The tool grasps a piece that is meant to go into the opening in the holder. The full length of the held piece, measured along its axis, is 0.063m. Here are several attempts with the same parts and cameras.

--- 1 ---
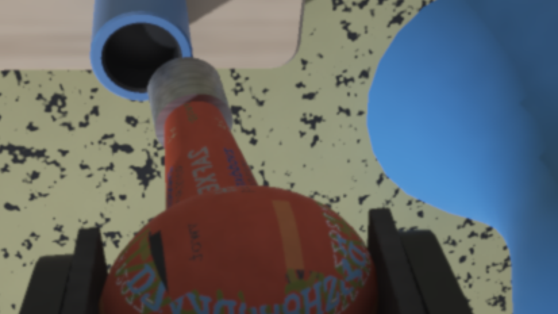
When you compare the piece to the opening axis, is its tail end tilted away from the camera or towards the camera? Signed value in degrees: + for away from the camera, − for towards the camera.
4

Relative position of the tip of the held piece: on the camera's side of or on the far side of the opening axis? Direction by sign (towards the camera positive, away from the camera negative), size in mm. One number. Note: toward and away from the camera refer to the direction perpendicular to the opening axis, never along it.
-1

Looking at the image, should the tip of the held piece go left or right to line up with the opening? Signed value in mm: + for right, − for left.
-6

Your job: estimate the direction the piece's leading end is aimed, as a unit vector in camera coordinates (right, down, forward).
[-0.21, -0.62, 0.75]

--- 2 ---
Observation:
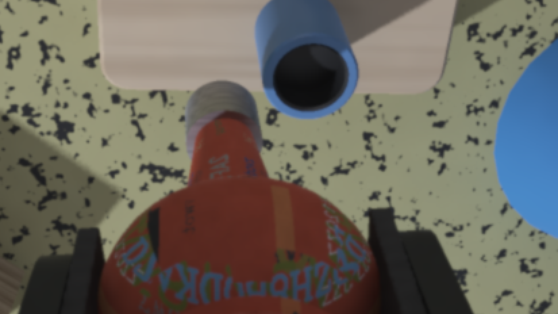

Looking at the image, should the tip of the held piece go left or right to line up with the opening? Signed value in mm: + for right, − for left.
15

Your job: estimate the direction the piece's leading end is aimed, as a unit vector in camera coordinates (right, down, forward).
[-0.08, -0.52, 0.85]

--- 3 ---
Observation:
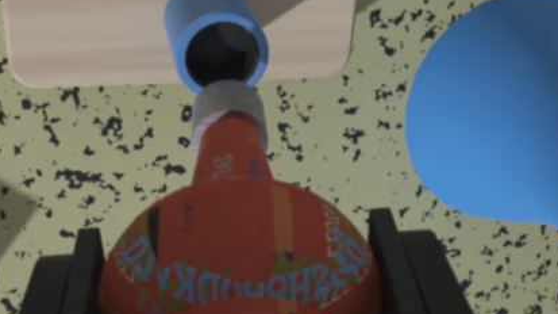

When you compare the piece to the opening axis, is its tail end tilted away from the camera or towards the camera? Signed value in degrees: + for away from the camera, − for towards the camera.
1

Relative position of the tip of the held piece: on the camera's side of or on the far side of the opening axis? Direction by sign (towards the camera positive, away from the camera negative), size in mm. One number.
-3

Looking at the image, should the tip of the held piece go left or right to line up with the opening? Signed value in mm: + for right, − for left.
2

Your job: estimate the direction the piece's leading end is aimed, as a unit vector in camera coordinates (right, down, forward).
[-0.06, -0.53, 0.85]

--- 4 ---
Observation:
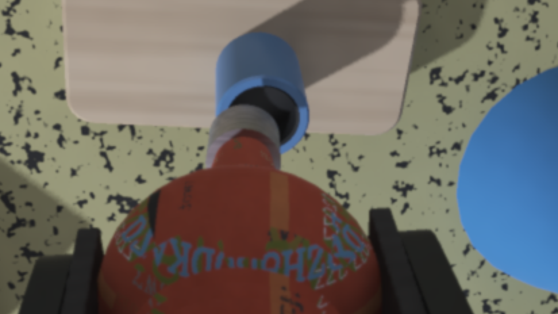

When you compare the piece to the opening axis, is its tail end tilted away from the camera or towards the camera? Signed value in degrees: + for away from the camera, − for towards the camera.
-6

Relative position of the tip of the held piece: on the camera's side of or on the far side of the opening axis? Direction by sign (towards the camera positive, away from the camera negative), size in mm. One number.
2

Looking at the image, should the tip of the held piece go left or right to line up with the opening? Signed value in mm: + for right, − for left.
3

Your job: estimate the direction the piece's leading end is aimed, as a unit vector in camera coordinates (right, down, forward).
[0.00, -0.41, 0.91]

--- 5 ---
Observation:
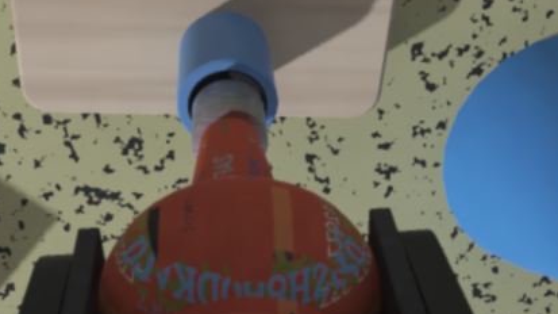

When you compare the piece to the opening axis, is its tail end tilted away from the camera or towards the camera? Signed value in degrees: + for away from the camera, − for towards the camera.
0

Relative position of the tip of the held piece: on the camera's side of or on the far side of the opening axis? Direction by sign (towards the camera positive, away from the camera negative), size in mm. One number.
0

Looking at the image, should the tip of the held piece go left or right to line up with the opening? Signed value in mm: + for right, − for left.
0

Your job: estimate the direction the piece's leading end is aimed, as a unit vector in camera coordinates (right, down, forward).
[-0.06, -0.53, 0.85]
